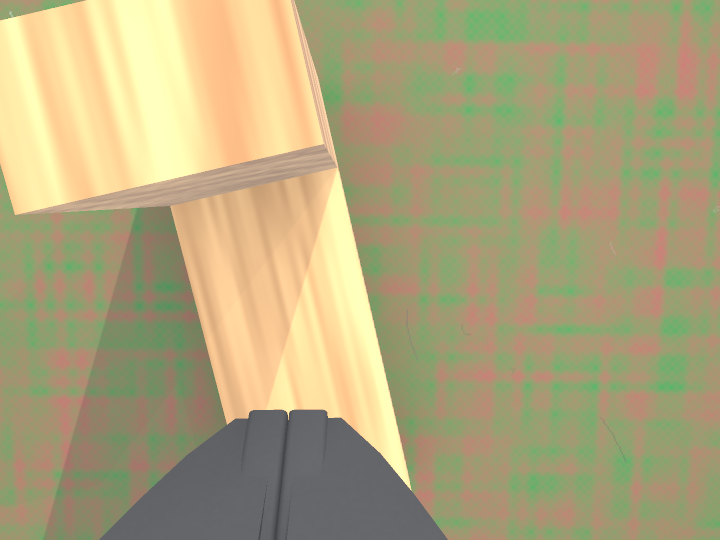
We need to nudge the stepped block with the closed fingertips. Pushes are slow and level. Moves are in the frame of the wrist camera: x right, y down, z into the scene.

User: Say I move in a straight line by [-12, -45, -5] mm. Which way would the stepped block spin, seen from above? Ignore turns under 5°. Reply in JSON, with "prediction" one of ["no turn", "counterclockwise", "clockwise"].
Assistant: {"prediction": "no turn"}

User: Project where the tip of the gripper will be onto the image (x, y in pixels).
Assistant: [207, 145]

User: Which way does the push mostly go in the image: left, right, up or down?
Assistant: up

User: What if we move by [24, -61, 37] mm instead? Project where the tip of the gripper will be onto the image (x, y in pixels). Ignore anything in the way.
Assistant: [422, 107]

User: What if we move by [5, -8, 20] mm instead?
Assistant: [331, 369]
